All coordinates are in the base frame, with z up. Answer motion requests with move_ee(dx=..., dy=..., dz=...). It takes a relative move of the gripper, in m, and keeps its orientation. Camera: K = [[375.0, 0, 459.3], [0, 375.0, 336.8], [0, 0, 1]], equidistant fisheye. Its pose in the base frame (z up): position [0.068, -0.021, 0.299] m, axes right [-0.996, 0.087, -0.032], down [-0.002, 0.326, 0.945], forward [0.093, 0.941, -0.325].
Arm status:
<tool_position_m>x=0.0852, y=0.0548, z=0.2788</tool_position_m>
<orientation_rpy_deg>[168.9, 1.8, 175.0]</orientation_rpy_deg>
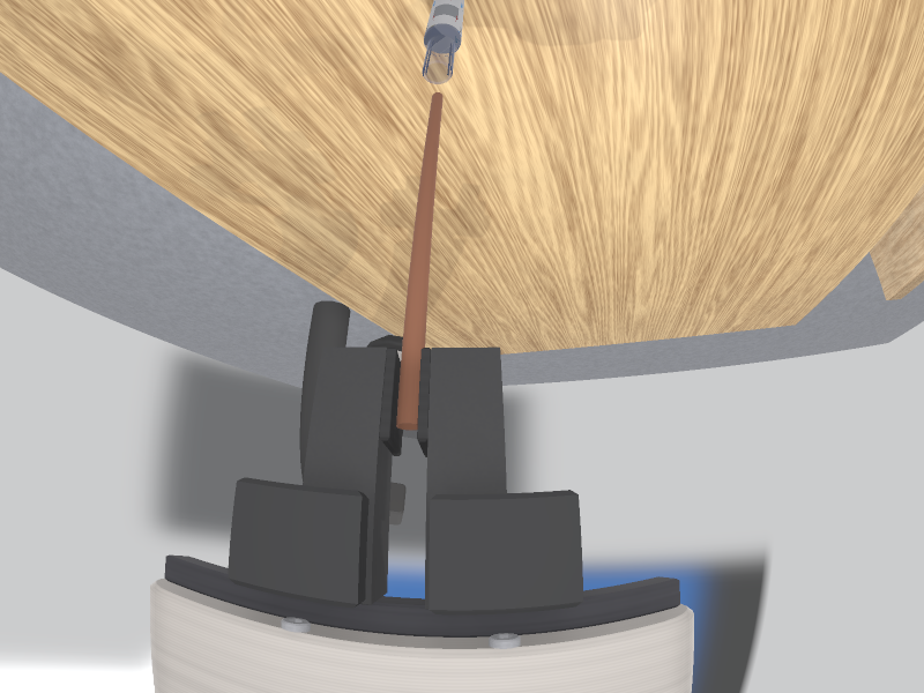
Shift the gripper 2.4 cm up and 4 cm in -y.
move_ee(dx=0.0000, dy=-0.0400, dz=0.0240)
